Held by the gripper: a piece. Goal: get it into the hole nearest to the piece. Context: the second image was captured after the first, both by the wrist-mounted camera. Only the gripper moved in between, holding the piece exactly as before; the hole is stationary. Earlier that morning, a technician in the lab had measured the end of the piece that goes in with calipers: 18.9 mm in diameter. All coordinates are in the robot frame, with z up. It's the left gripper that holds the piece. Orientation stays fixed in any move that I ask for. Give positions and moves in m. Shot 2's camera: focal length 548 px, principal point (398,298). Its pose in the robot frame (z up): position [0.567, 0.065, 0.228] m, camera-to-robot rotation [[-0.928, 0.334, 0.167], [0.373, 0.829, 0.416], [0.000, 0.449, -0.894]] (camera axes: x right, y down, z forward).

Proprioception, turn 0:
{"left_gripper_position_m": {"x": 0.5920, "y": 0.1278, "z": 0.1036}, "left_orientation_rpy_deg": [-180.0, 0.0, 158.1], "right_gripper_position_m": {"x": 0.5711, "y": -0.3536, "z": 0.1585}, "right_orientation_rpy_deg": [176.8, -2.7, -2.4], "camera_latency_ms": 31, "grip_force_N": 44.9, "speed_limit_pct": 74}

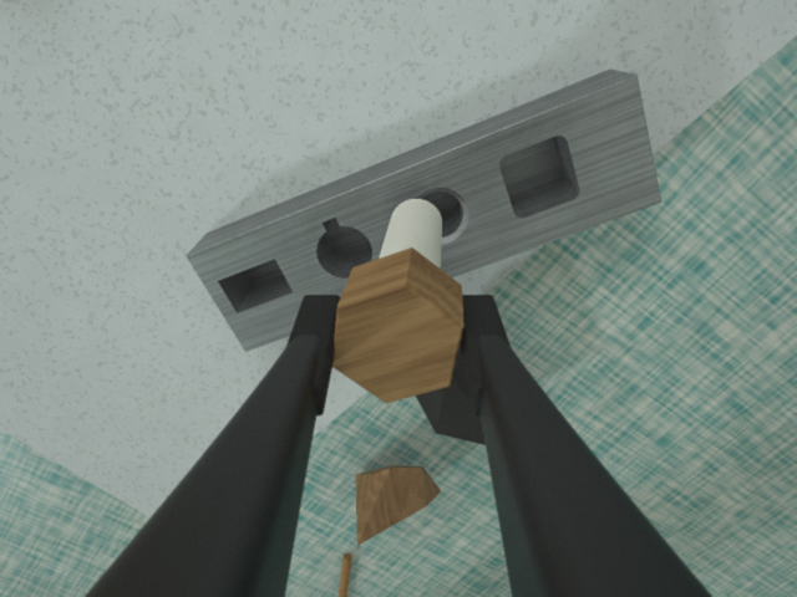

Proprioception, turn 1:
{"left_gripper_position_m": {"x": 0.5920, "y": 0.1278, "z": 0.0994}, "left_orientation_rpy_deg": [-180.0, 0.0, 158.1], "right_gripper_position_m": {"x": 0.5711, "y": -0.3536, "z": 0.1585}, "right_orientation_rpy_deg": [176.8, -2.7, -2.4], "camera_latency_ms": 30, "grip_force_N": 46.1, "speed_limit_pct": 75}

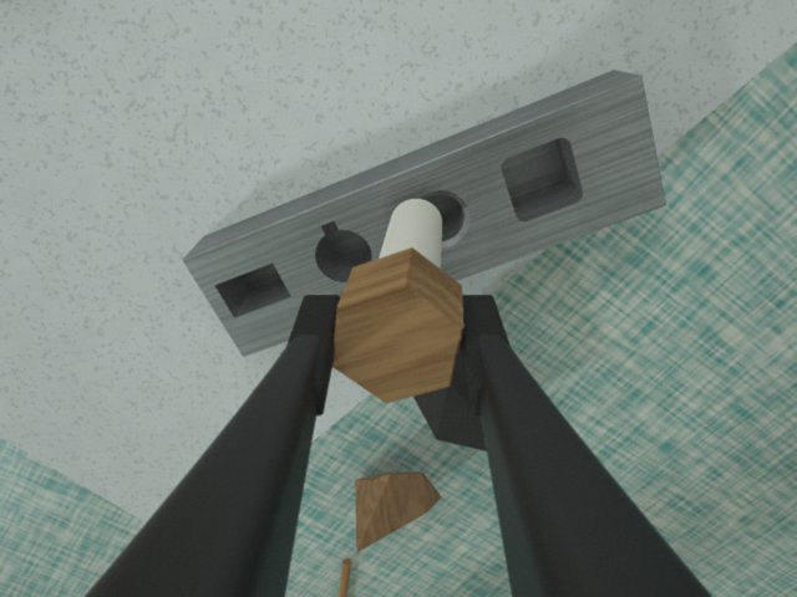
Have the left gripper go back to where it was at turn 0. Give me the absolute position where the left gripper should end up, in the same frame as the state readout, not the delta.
{"x": 0.5920, "y": 0.1278, "z": 0.1036}

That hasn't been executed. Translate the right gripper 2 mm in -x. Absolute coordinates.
{"x": 0.5691, "y": -0.3536, "z": 0.1585}
